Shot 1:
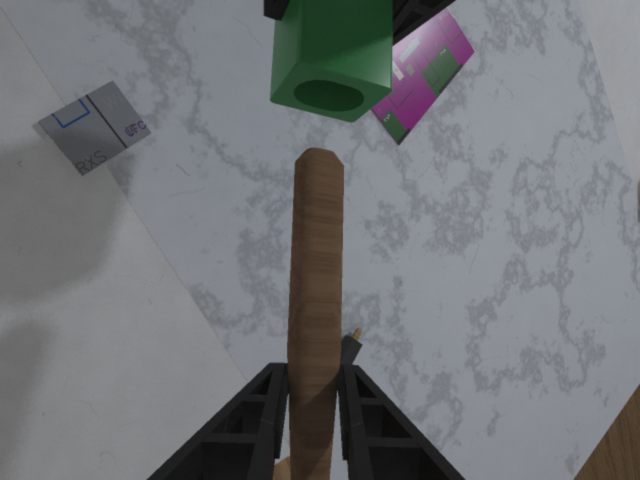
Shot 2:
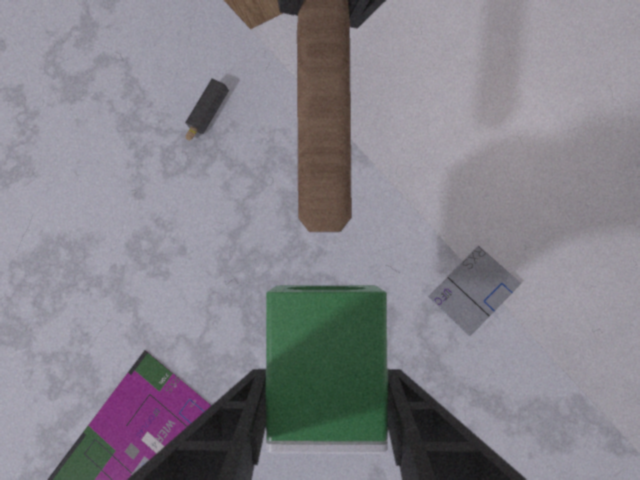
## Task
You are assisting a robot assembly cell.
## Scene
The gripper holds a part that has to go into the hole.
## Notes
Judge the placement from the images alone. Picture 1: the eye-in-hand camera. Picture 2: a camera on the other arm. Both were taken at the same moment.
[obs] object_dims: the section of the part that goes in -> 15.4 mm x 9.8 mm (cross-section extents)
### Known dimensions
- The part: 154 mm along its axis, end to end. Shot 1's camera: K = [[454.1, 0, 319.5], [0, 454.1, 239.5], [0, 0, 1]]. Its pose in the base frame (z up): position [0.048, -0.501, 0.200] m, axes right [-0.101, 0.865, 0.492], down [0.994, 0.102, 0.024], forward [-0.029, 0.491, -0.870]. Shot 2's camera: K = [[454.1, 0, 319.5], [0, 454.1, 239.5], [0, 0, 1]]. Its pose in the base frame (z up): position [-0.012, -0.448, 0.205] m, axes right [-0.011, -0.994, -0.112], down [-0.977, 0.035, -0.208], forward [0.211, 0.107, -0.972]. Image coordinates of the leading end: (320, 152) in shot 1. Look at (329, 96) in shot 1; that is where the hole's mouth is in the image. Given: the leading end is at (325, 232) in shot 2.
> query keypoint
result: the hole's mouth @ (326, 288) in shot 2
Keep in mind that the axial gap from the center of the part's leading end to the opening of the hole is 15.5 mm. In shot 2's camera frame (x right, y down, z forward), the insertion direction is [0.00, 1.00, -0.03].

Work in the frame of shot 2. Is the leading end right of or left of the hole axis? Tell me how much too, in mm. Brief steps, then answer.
Leading end at (325, 232), hole at (326, 288)
Gap along the axis ≈ 15.5 mm
Pushed straight in, it lands at (325, 286)
Its miss has a component of 1.2 px left
Scale that way ≈ 3.61 px/mm
Offset = 1.2 / 3.61 = 0.3 mm
=> Left, 0.3 mm
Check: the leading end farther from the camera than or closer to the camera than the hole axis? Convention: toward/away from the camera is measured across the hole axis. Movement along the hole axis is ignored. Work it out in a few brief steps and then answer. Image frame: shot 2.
Shot 2: leading end at (325, 232), hole at (326, 288)
Shot 1: leading end at (320, 152), hole at (329, 96)
Let g be the gap along the axis, d the offset away from shot 2's camera, and s the offset to the right in shot 2
s ≈ -0.3 mm
In shot 2 it looks 15.8 mm out along the axis: 1.0 g + 0.07 d = 15.8
In shot 1 it looks -2.1 mm across the axis (right is positive): -0.42 d - 0.91 s = -2.1
Solving: g = 15.4 mm, d = 5.6 mm
=> Farther
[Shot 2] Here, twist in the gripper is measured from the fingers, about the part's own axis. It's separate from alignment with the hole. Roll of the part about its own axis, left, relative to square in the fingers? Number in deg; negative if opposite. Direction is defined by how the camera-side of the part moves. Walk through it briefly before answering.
Across its leading end, its midline runs from (308, 232) to (341, 232)
Square in the fingers, that would run from (310, 232) to (339, 232)
So it's rolled about 24° left
=> +24
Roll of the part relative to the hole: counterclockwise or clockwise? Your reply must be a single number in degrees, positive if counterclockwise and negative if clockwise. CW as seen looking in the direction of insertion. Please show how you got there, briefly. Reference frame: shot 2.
Across its leading end, its midline runs from (308, 232) to (341, 232)
Matched to the hole, that would run from (308, 232) to (341, 232)
So it's rolled about 0°
=> 0
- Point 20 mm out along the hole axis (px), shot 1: (326, 160)
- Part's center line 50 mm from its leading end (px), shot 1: (315, 320)
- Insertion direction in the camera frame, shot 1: [0.04, -0.98, 0.20]
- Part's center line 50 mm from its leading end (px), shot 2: (323, 58)
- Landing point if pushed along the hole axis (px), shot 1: (322, 105)
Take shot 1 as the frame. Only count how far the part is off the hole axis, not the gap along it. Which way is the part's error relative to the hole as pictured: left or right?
Left
